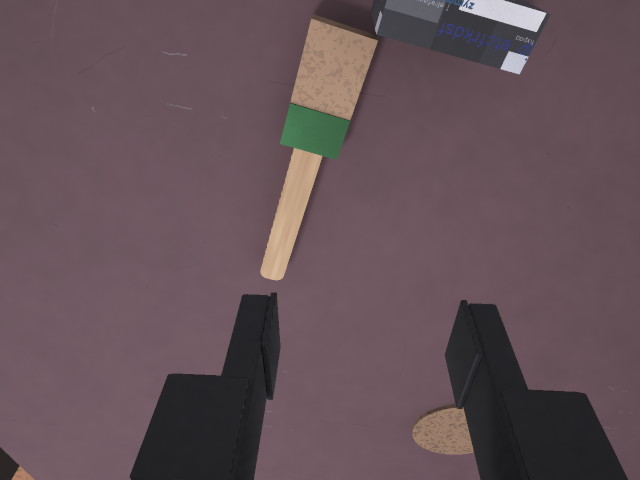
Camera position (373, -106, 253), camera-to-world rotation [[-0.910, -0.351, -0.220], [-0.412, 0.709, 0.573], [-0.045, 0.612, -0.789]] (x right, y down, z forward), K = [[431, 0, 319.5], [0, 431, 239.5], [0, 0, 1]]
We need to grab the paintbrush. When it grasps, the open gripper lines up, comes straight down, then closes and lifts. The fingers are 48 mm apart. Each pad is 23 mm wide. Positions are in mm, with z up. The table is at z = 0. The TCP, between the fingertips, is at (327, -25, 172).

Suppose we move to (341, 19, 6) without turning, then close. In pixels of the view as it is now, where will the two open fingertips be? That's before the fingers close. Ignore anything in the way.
(265, 157) and (341, 159)

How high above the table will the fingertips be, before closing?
6 mm

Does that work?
Yes

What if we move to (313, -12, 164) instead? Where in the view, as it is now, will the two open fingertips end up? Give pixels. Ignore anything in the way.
(308, 342) and (460, 349)

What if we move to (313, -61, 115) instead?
(374, 144) and (516, 148)
